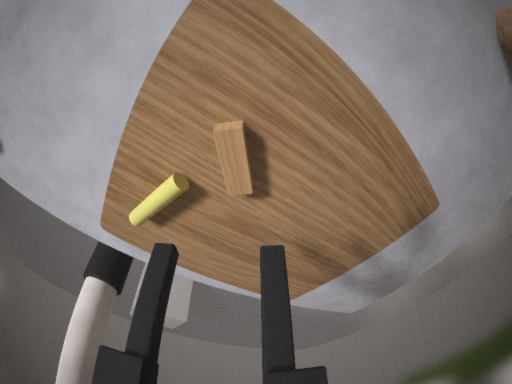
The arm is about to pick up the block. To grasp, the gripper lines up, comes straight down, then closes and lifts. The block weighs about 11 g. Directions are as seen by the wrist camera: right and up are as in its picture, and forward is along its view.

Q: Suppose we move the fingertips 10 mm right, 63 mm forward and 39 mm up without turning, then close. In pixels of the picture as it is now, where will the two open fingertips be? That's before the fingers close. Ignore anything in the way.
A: [214, 184] and [271, 183]

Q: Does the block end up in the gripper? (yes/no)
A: no

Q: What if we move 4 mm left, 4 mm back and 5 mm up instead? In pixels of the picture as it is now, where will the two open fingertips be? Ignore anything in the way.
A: [167, 241] and [251, 244]

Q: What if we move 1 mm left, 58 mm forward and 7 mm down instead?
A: [200, 240] and [257, 240]

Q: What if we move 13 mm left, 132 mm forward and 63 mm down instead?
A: [208, 270] and [246, 271]

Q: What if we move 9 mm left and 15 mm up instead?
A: [161, 222] and [243, 223]

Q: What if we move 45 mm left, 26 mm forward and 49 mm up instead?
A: [133, 169] and [192, 166]

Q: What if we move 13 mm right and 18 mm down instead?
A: [200, 279] and [282, 279]

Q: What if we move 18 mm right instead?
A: [208, 250] and [293, 250]
